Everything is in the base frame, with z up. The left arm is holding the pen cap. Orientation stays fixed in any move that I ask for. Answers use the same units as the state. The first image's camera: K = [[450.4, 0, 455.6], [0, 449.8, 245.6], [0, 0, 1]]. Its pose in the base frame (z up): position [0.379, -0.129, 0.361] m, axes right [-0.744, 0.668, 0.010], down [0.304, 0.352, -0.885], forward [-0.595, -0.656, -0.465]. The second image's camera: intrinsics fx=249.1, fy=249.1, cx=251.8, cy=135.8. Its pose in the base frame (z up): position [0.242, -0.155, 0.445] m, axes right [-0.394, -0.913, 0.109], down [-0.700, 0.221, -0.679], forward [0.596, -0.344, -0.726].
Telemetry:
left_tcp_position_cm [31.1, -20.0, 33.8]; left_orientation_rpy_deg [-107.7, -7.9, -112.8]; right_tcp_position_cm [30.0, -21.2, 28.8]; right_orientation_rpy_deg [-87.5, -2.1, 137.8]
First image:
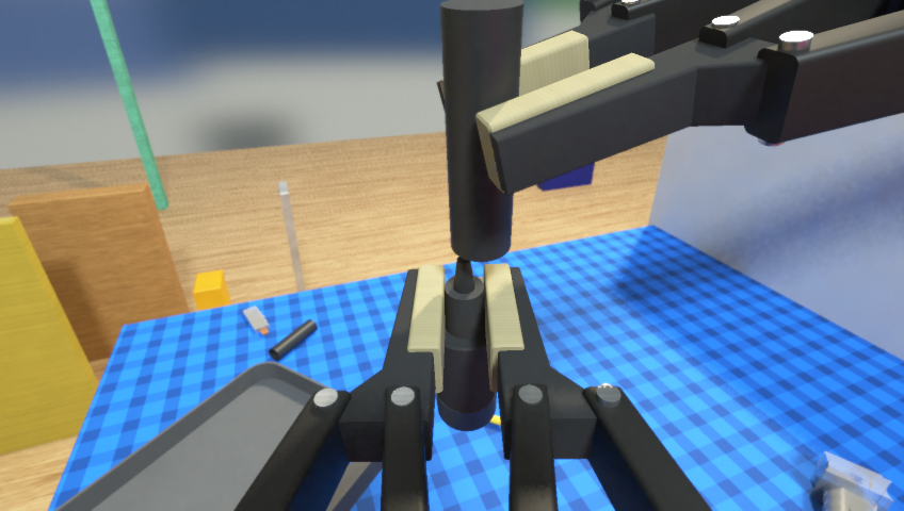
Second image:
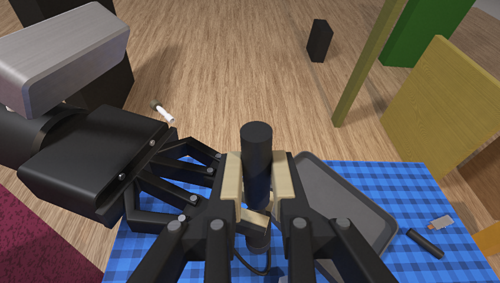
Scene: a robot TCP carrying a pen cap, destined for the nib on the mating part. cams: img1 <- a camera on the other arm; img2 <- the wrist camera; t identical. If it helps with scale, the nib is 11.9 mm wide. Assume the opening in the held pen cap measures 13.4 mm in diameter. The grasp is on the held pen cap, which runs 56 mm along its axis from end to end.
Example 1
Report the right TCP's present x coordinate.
30.0
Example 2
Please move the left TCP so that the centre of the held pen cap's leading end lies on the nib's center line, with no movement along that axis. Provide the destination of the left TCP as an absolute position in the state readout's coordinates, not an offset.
[31.5, -20.2, 33.8]
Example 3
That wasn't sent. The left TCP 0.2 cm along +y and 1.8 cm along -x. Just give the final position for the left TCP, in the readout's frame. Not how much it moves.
[29.3, -19.8, 33.8]
